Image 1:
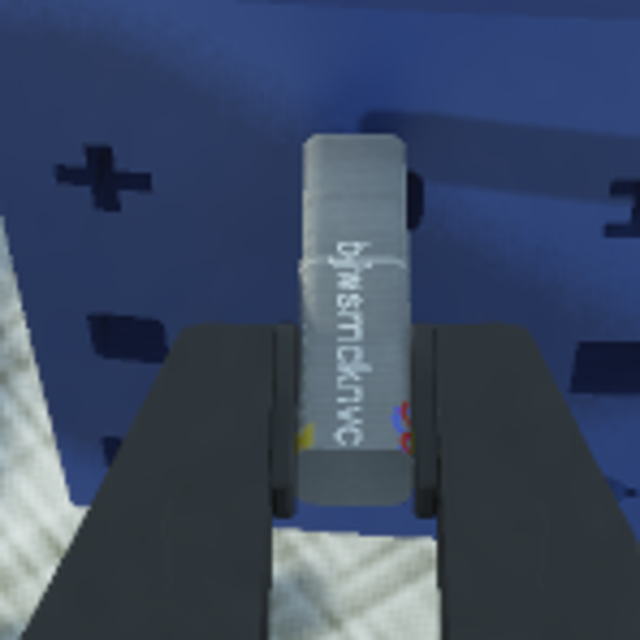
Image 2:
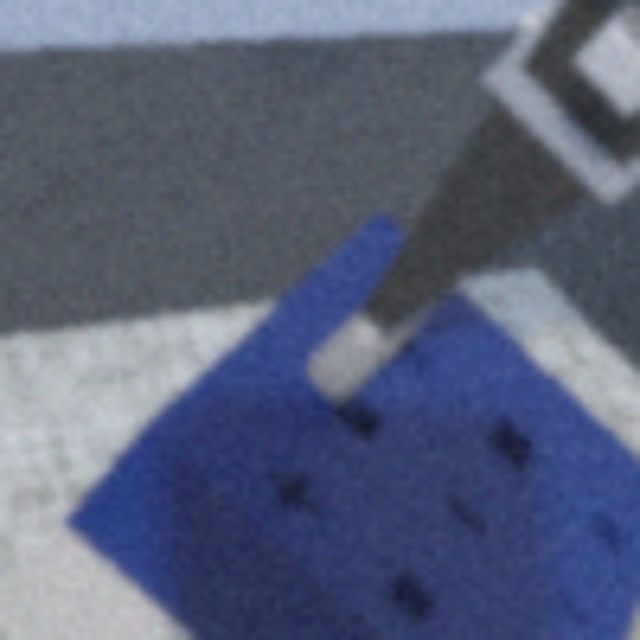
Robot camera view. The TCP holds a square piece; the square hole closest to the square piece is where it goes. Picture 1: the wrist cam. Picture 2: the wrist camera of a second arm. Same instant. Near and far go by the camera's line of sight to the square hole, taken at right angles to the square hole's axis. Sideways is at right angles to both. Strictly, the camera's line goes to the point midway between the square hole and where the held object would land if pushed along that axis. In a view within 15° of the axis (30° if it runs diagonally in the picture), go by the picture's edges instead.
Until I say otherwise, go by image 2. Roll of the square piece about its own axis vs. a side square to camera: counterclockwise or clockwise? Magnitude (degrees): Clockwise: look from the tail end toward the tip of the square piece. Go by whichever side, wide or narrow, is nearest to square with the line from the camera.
Unclear from this view: somewhere between 28° clockwise and 21° counterclockwise. A closer look or another angle would help.

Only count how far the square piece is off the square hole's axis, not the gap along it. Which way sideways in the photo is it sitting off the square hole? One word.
left

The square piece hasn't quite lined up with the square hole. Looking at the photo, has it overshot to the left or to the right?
It has overshot to the left.

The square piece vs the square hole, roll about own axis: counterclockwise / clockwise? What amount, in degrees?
clockwise, 1°

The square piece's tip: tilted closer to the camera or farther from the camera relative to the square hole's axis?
closer

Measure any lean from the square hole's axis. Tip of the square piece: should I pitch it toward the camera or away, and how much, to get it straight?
Away, 5°
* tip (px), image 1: (354, 166)
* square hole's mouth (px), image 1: (374, 199)
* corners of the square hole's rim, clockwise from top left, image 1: (326, 164), (424, 170), (421, 233), (327, 227)
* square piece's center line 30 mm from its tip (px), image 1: (354, 476)
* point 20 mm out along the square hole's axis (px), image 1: (356, 384)
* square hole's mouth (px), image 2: (358, 416)
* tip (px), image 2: (330, 377)
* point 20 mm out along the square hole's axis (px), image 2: (428, 344)
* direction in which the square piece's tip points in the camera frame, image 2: [-0.66, 0.59, 0.46]
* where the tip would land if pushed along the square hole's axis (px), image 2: (320, 388)
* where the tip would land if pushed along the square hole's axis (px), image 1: (357, 139)

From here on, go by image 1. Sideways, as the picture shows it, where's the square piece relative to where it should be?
Too far left

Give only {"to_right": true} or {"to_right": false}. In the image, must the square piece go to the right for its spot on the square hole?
{"to_right": true}
